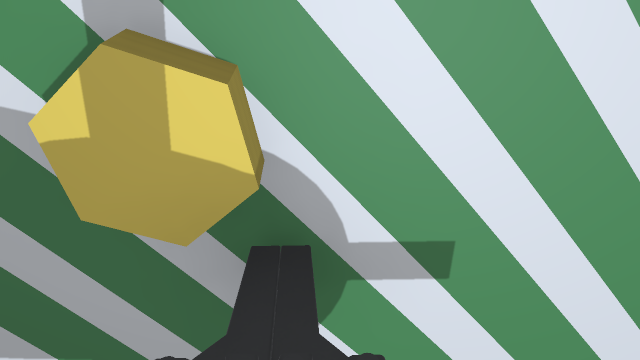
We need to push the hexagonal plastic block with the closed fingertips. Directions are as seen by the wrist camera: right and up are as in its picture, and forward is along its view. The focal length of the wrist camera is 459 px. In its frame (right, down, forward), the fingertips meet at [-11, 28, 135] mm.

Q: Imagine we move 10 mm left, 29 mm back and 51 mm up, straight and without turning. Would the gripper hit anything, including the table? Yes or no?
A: Yes
